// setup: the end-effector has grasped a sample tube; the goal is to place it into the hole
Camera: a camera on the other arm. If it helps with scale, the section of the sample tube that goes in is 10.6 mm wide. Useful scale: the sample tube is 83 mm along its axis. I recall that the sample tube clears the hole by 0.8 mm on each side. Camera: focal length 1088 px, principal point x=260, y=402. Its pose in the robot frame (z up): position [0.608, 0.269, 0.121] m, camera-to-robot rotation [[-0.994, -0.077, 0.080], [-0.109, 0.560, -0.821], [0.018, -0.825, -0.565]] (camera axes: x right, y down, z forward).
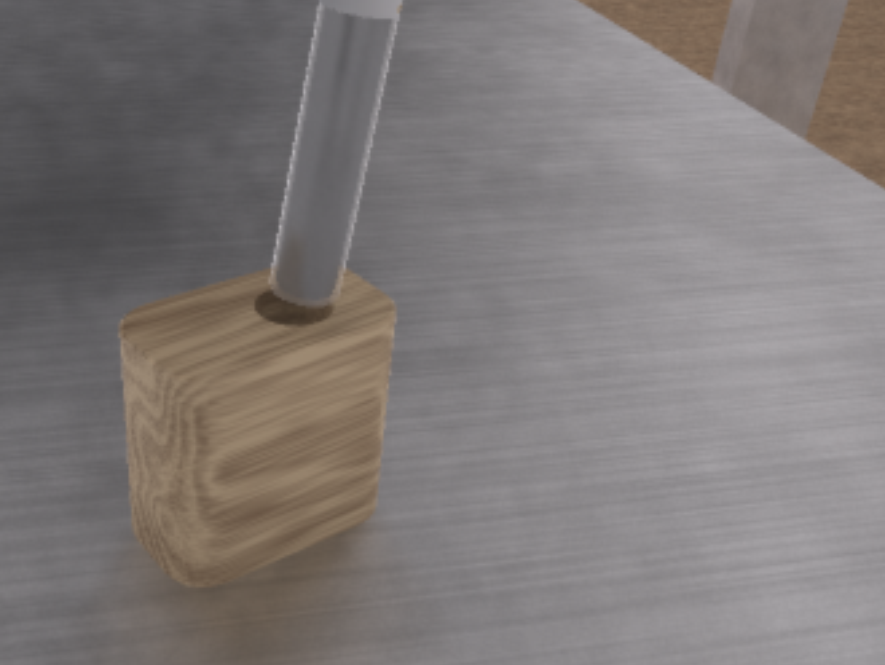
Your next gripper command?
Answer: Tilt the sample tube's tail end 8° to the left and 5° toward the viewer, pivoting on its leading end. Shift the sample tube 0.1 cm to the left and 0.2 cm away from the viewer. Then push it straight in.
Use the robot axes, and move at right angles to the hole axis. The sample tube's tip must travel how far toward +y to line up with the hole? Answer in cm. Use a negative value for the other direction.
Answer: -0.2
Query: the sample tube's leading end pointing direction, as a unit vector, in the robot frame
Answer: [0.13, 0.10, -0.99]
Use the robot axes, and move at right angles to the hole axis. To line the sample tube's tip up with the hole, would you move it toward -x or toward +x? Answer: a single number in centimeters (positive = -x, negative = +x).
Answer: -0.1
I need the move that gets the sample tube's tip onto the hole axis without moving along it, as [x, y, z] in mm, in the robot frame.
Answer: [1.5, -2.1, 0.0]
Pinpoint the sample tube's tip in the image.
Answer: x=303, y=293
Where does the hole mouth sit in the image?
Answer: x=293, y=305
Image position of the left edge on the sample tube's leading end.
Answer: x=272, y=287
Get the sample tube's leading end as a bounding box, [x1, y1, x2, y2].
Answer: [272, 279, 334, 306]
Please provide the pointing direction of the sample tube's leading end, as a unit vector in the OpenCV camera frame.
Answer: [-0.16, 0.86, 0.48]
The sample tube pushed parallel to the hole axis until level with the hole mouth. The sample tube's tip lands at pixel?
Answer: x=302, y=313
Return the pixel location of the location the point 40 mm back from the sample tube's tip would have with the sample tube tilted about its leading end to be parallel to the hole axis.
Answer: x=316, y=19
